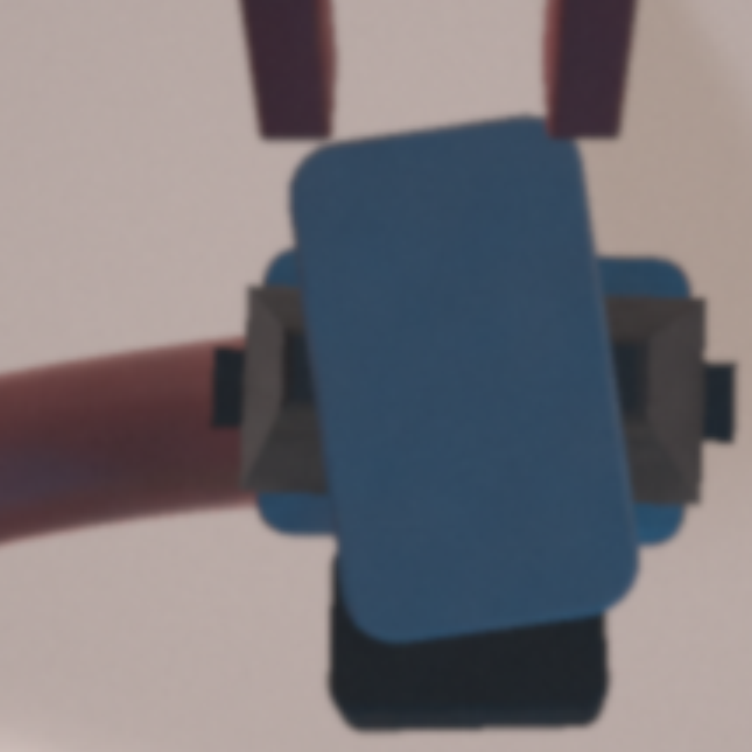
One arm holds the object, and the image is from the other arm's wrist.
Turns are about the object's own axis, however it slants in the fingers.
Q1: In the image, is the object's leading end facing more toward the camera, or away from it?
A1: toward
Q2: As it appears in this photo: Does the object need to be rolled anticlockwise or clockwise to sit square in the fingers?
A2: clockwise
